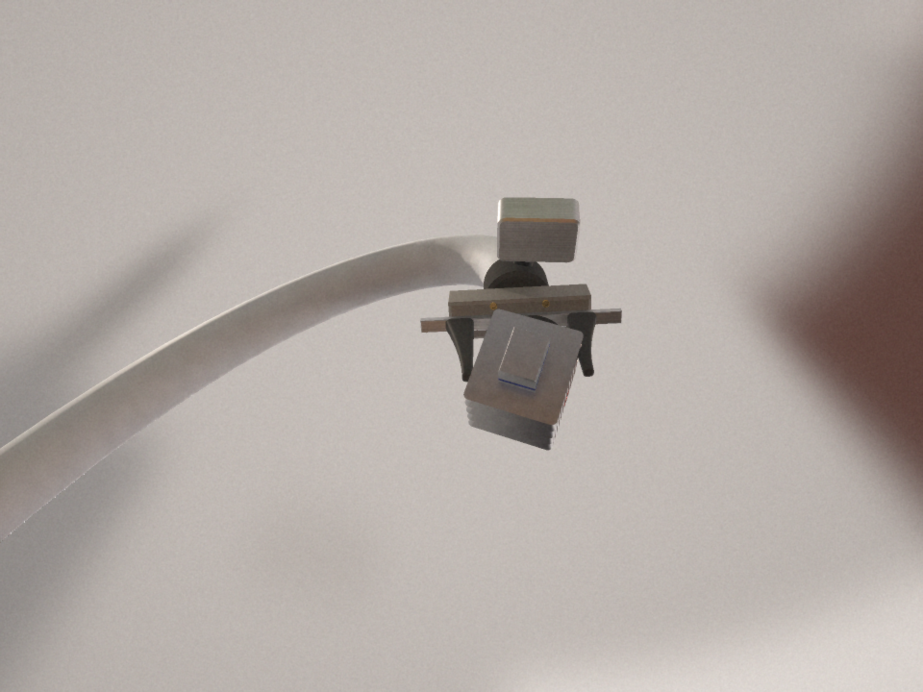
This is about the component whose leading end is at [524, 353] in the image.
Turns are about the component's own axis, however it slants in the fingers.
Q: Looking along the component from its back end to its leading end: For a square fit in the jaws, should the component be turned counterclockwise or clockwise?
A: Clockwise
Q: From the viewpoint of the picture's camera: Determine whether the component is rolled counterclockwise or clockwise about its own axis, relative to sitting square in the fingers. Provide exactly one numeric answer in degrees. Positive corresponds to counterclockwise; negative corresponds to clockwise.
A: -20
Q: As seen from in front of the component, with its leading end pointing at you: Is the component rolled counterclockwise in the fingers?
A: No
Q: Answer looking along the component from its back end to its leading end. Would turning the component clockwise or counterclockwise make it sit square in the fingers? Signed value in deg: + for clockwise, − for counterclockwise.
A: +20
